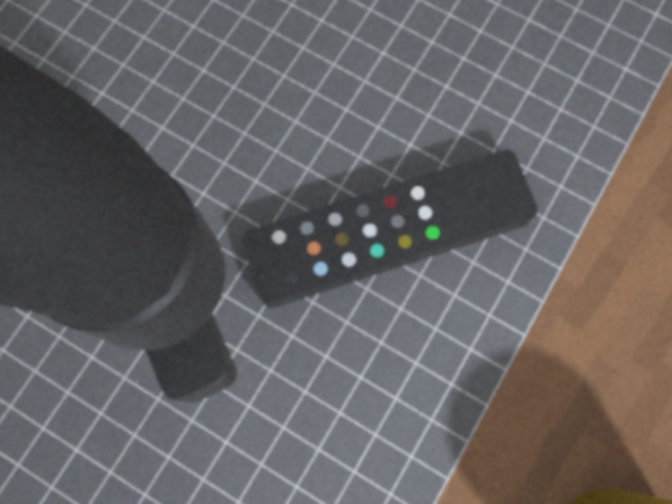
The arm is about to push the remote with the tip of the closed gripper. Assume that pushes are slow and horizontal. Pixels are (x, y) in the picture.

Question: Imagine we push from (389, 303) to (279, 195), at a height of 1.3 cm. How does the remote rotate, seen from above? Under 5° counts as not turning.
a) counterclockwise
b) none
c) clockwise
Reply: c
